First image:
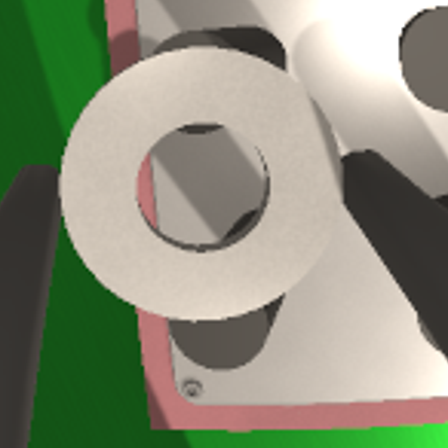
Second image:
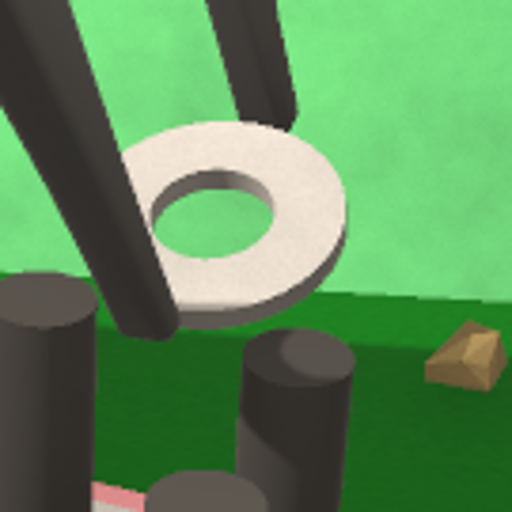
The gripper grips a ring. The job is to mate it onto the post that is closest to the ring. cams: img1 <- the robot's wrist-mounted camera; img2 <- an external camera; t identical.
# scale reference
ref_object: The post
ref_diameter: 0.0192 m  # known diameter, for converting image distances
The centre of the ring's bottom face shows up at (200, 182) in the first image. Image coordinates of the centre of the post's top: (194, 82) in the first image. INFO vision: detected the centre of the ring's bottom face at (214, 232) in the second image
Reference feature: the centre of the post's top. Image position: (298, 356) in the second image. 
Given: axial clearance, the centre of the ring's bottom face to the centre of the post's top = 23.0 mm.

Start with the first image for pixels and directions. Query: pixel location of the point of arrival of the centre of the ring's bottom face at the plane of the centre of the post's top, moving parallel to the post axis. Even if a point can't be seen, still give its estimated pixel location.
(228, 159)
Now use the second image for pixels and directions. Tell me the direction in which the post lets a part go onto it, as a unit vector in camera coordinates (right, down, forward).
[-0.06, 0.79, 0.61]
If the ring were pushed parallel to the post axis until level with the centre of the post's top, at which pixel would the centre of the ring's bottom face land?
(208, 352)
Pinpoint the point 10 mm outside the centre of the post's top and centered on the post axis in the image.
(302, 306)
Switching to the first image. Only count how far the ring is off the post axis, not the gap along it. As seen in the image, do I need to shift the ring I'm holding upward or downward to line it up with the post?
upward
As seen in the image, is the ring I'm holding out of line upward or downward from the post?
downward
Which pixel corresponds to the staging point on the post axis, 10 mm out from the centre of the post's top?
(181, 87)
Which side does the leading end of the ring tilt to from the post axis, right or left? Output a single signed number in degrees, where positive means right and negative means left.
-17.6
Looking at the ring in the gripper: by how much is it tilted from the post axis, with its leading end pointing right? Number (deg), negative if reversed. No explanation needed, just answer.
-17.6
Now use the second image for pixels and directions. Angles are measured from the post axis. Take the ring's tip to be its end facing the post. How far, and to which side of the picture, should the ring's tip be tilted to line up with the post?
7.4° to the left
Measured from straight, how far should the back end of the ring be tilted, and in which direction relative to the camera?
16.1°, away from the camera
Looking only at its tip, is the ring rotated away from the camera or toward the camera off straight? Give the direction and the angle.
Away from the camera, 16.1°
